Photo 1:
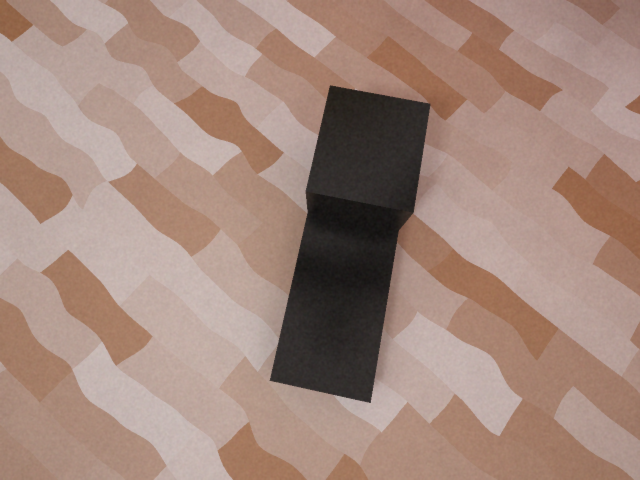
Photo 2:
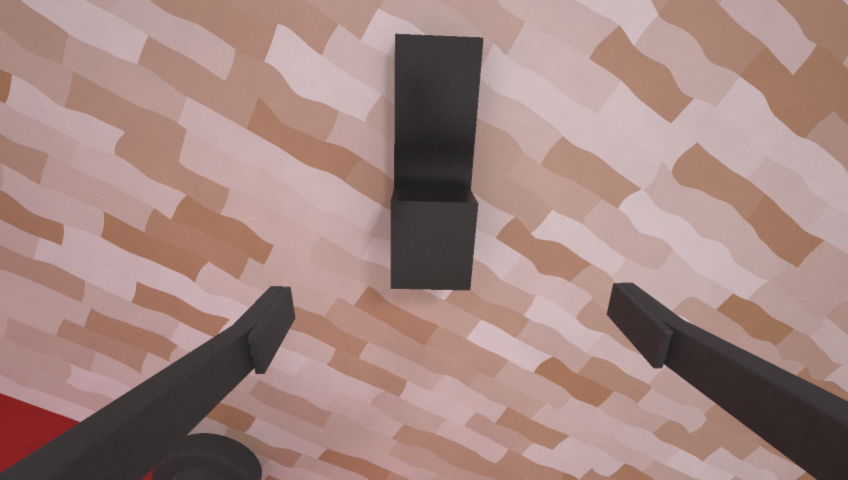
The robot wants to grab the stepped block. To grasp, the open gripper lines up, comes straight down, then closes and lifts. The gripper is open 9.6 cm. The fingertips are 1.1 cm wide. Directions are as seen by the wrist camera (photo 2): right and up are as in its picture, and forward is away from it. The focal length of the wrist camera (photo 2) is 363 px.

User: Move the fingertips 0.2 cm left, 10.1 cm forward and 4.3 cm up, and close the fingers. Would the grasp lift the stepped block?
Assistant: Yes.
